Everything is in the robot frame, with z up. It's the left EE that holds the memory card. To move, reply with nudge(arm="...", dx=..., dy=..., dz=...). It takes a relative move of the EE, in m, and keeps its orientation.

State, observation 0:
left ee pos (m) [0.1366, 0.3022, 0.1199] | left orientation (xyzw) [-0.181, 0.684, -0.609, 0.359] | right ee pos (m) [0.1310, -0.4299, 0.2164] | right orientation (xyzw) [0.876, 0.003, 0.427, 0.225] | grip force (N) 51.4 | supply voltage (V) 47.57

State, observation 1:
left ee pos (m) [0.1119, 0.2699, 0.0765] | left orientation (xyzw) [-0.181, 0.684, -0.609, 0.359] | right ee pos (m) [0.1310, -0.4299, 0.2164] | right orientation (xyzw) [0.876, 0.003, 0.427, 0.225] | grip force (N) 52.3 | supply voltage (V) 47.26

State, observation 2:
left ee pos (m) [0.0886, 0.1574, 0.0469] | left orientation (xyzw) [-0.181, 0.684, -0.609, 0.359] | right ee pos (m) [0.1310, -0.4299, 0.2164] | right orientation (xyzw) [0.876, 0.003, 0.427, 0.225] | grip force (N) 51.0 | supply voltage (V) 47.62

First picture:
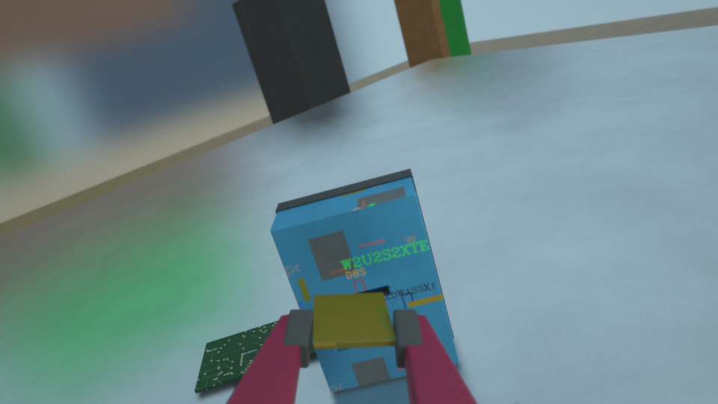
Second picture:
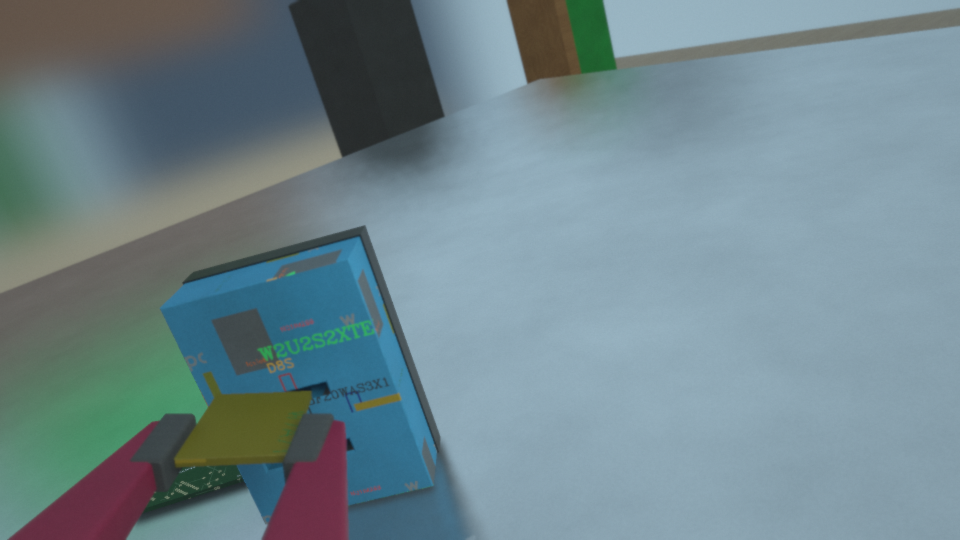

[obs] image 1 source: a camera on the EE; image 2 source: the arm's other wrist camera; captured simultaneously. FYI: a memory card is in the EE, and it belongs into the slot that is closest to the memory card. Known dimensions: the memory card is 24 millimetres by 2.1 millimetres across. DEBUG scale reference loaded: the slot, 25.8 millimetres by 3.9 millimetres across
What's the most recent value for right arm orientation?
[0.876, 0.003, 0.427, 0.225]
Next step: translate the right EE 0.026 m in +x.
nudge(arm="right", dx=0.0260, dy=0.0000, dz=0.0000)
